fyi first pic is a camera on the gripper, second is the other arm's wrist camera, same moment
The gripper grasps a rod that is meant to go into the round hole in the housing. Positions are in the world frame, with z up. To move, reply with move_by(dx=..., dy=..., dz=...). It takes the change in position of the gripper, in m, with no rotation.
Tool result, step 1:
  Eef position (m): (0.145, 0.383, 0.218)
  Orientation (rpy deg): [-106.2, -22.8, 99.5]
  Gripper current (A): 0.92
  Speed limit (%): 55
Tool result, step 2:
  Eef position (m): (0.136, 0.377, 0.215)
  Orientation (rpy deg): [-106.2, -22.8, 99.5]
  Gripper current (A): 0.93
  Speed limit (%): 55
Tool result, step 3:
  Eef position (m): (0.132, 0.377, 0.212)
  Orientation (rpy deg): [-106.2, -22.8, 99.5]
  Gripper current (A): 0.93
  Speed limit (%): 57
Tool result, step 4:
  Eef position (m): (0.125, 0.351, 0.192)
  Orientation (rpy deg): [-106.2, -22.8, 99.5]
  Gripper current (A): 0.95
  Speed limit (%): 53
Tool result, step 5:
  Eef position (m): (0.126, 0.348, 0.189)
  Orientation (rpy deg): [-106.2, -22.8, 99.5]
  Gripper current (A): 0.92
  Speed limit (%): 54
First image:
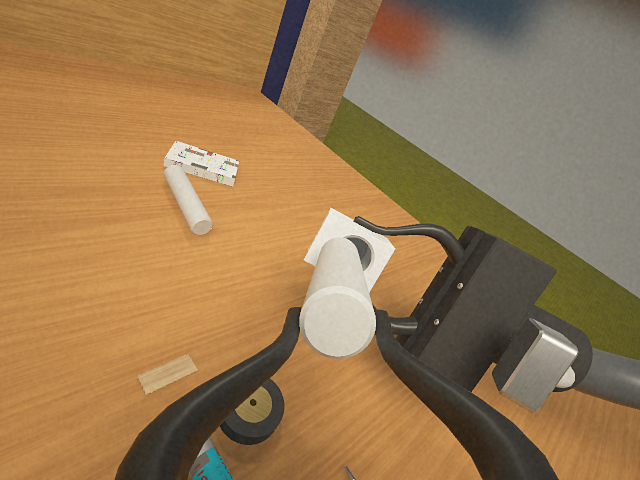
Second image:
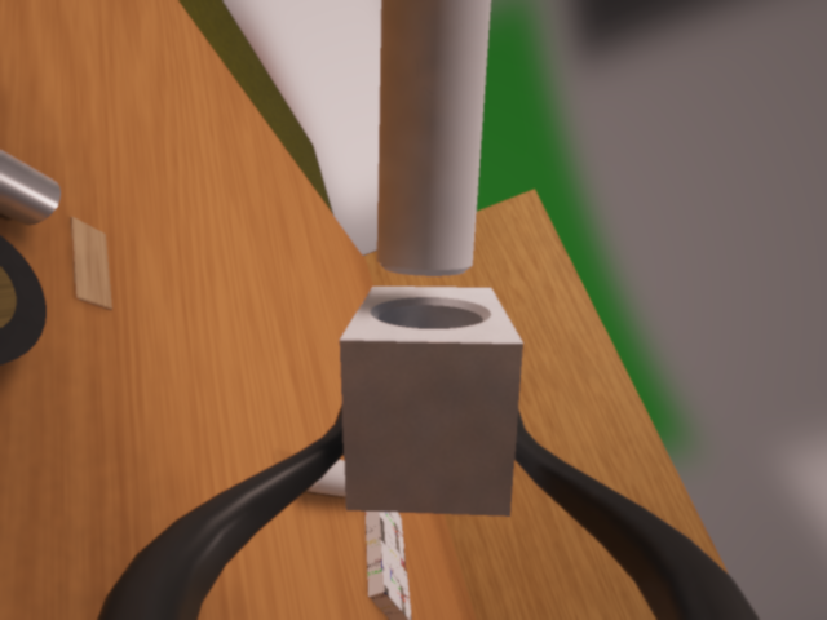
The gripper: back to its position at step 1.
move_by(dx=0.019, dy=0.035, dz=0.029)
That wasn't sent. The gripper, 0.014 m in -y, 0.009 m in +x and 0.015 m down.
move_by(dx=0.009, dy=-0.014, dz=-0.015)
